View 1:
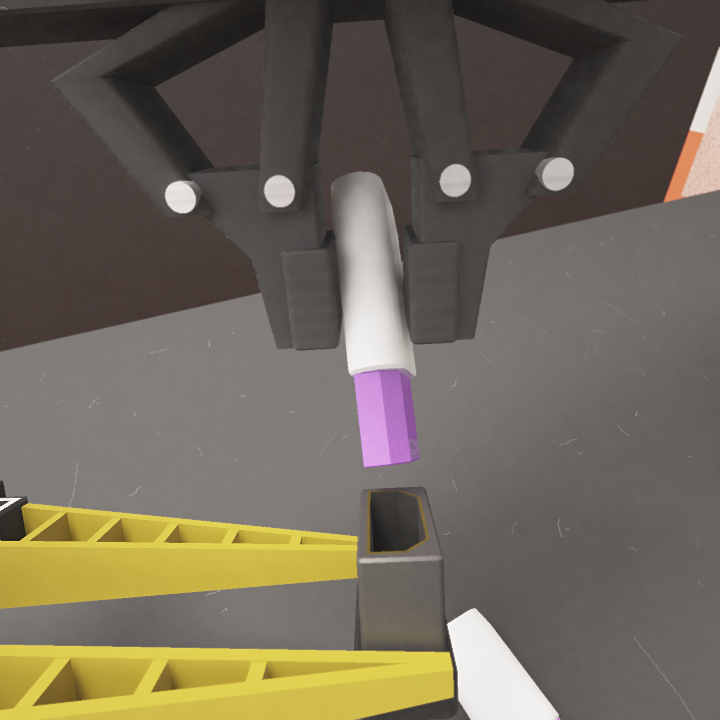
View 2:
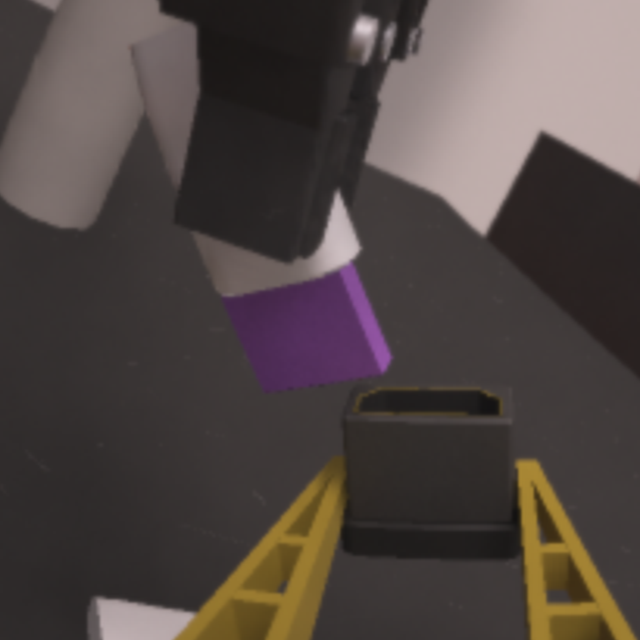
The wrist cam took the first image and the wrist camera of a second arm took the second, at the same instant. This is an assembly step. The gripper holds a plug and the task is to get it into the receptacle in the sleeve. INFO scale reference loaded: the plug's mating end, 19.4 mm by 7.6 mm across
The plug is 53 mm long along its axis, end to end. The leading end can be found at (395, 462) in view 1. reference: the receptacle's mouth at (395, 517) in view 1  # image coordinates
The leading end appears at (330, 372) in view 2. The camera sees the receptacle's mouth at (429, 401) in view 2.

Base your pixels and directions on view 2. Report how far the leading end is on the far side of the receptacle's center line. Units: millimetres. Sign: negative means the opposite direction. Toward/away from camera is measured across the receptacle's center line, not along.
2.9
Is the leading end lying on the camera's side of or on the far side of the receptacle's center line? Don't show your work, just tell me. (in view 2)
Far side
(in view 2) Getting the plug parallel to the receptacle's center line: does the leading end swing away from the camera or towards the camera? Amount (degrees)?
Towards, 1°
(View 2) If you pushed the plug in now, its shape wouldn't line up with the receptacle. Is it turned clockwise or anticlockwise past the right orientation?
It's turned clockwise past it.
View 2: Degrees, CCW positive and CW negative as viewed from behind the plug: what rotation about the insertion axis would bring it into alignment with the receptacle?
10°
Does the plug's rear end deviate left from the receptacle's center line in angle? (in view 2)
Yes
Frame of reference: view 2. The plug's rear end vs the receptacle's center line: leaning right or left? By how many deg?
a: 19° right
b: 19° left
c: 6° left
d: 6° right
b
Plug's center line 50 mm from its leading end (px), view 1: (365, 213)
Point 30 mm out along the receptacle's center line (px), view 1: (387, 329)
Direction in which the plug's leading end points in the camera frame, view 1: [0.11, 0.98, -0.17]
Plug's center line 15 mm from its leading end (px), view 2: (291, 281)
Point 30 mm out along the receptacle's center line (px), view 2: (426, 200)
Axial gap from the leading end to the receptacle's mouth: 3.7 mm
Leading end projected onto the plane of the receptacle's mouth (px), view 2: (332, 395)
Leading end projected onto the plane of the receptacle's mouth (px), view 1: (396, 481)
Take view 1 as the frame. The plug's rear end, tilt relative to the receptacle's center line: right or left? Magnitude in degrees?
Left, 4°
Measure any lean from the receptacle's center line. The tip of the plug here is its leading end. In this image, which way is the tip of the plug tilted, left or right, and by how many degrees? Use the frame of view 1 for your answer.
Right, 4 degrees
